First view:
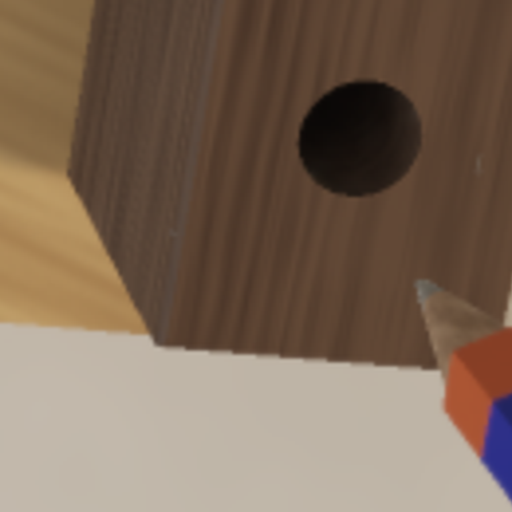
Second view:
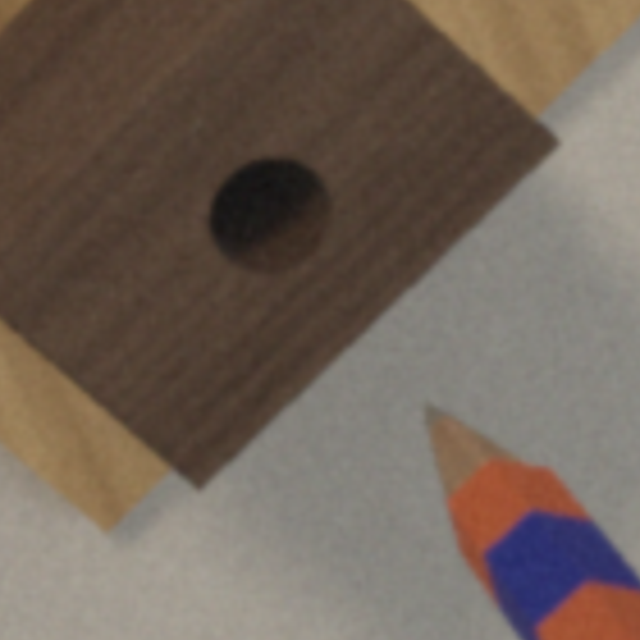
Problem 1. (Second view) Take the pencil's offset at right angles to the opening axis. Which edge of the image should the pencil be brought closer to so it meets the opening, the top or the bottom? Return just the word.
top
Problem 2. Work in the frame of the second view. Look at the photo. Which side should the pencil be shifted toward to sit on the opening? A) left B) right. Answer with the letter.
A
